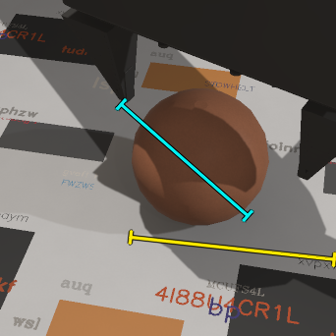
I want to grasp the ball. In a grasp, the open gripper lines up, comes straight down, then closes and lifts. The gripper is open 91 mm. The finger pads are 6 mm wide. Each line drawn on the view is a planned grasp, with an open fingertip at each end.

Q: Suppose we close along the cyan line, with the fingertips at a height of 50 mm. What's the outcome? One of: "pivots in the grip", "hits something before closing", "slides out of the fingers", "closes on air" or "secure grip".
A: slides out of the fingers
